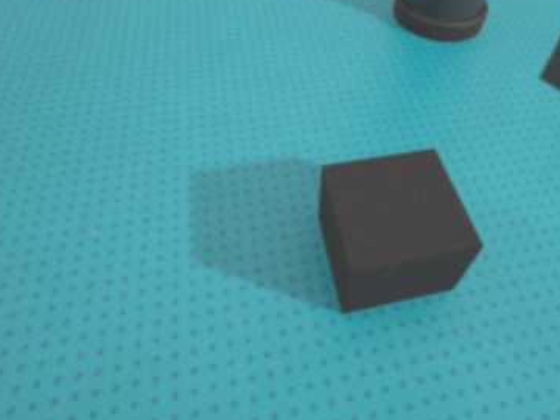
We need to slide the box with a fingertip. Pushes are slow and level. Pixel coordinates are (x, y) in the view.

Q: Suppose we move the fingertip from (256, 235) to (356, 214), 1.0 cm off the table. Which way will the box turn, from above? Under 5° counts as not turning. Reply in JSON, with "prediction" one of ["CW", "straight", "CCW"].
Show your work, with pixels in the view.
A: In the view, it goes mostly right.
The center of mass is at (389, 229). Projected to the push's height, it's at (384, 243).
The push's line passes above the center of mass.
Pushing right, above the center of mass, turns it clockwise.
Answer: {"prediction": "CW"}
